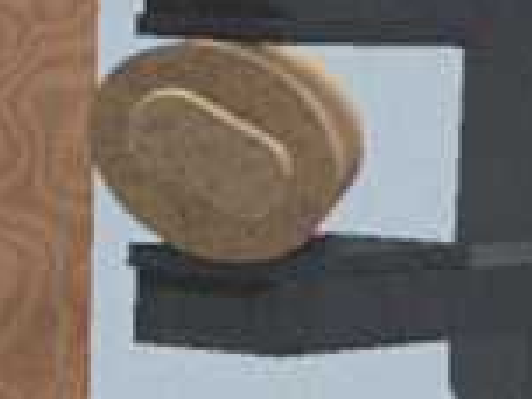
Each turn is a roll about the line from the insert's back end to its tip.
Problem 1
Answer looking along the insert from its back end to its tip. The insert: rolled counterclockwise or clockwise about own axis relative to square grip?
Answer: counterclockwise
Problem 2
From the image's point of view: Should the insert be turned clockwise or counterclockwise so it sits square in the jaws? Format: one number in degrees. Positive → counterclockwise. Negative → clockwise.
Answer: 28
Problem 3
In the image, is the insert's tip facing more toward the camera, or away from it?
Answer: toward
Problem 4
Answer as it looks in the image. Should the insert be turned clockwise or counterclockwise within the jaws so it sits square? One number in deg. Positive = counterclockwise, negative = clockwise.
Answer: 28
